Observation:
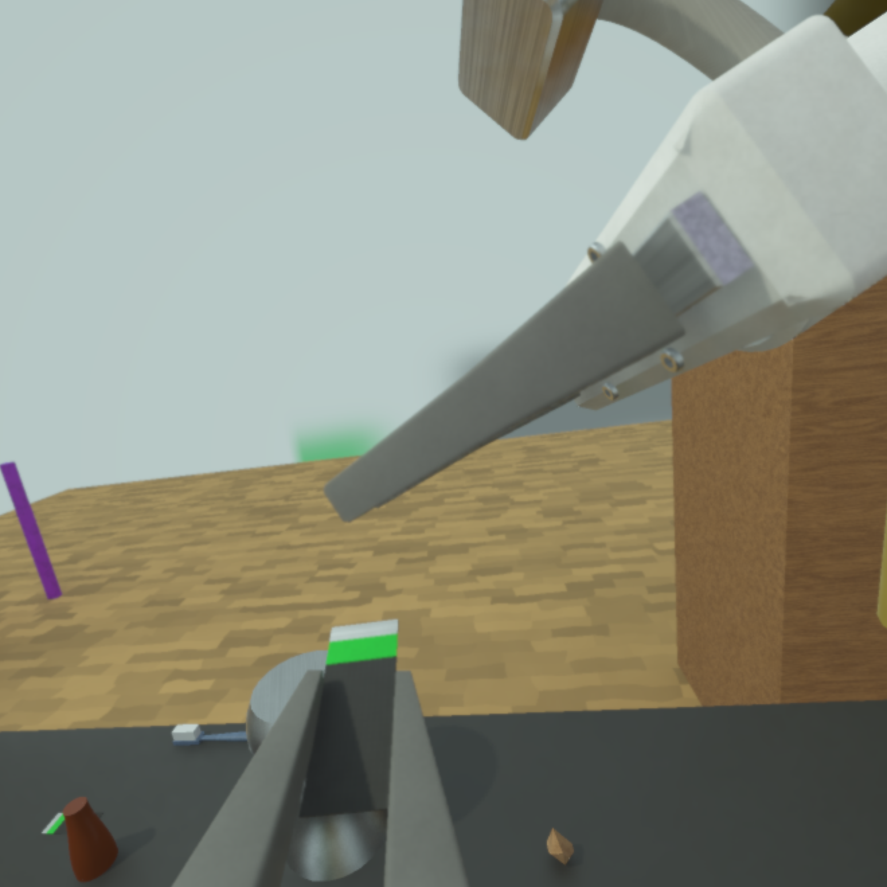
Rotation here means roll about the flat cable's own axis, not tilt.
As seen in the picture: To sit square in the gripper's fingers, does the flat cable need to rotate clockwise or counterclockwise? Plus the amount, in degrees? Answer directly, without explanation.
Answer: 12 degrees clockwise
